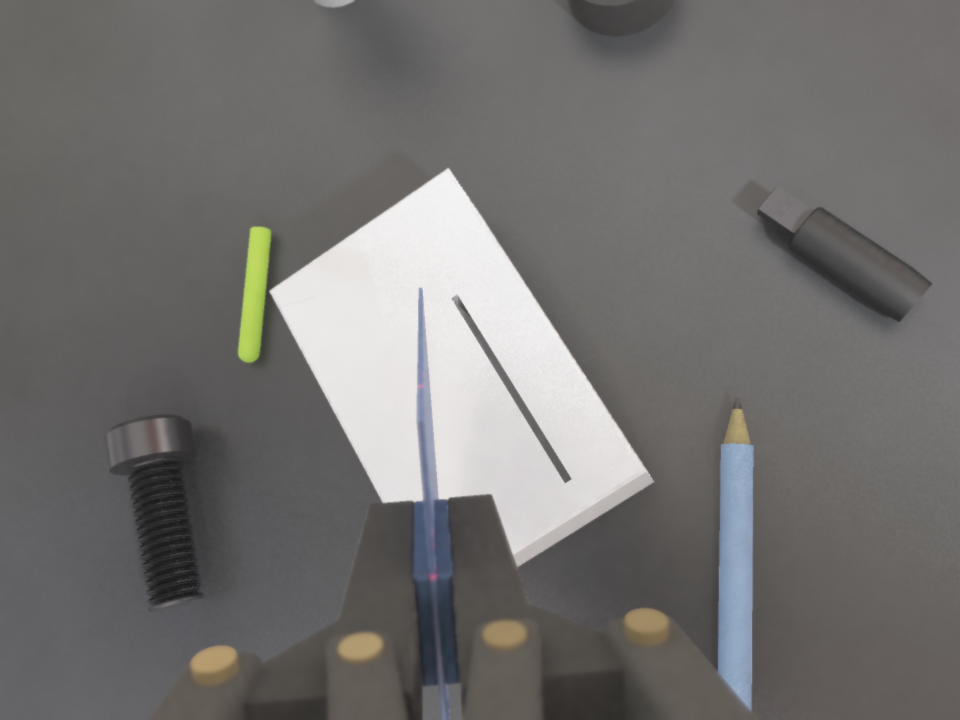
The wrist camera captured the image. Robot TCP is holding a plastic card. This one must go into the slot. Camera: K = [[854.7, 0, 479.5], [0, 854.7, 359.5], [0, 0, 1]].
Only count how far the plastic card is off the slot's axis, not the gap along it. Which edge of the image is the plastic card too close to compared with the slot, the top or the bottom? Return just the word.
bottom
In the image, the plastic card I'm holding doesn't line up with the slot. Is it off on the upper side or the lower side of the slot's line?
lower
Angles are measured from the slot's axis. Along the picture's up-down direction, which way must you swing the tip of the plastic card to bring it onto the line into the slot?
Downward
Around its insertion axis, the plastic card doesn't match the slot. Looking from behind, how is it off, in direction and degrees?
Clockwise by 30°
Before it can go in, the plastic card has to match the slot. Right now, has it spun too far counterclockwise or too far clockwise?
clockwise
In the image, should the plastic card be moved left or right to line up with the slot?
Right
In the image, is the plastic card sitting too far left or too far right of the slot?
Left
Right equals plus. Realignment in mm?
14.0 mm
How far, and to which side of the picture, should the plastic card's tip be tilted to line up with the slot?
16° to the right
